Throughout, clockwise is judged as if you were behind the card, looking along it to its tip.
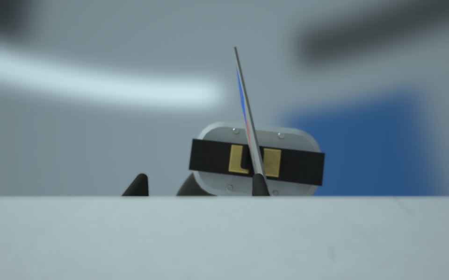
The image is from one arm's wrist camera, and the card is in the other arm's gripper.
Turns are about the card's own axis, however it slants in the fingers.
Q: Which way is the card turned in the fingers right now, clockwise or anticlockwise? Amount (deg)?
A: 19° clockwise

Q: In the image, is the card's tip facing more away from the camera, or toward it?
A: Toward
